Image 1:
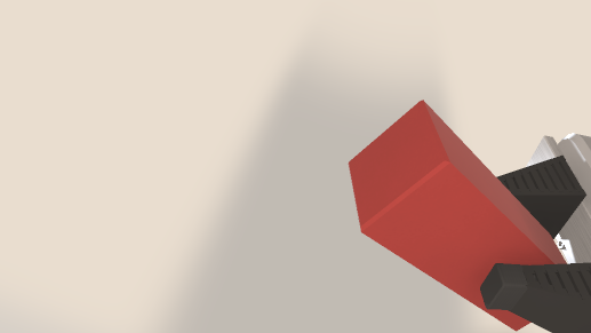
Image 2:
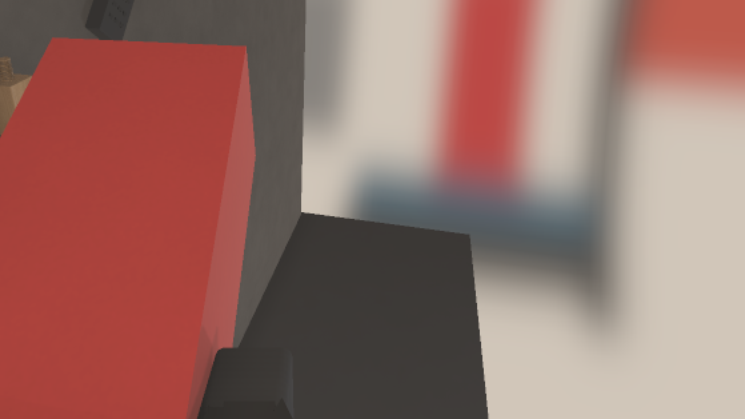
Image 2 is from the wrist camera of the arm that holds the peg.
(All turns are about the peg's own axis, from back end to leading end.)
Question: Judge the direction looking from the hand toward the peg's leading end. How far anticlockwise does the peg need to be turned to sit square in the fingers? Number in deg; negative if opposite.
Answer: 3
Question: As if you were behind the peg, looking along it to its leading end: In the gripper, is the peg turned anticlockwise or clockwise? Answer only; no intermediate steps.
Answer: Clockwise
